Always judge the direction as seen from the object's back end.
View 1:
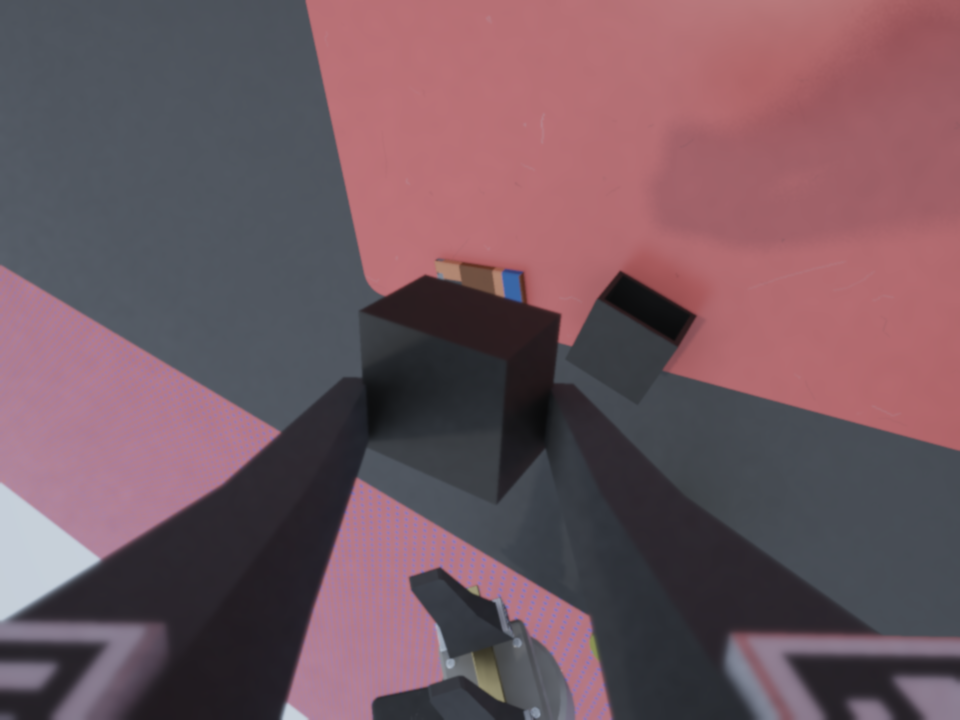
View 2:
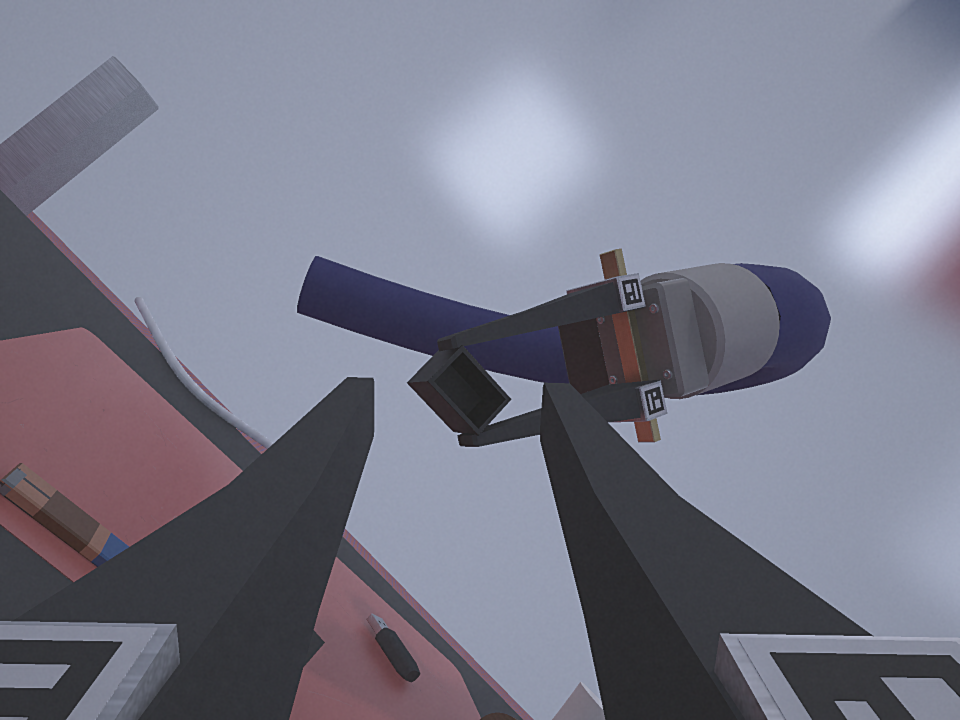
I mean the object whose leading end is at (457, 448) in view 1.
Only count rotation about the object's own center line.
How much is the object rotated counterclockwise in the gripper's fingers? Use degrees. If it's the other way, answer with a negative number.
-31.8

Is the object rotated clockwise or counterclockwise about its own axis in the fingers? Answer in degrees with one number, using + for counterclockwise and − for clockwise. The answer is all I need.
-31.8
